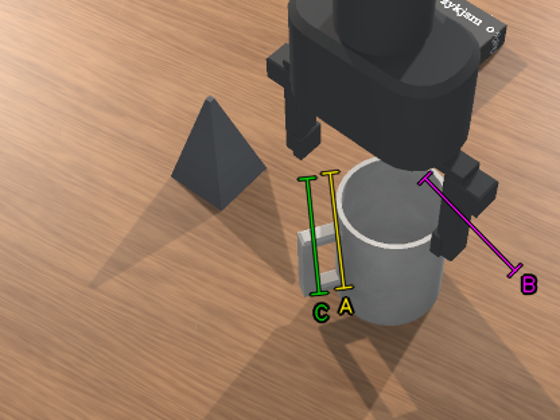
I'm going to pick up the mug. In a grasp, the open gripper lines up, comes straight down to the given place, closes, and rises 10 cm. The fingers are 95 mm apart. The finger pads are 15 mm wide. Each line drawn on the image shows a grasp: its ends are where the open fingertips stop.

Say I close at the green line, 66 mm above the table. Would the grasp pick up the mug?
Yes
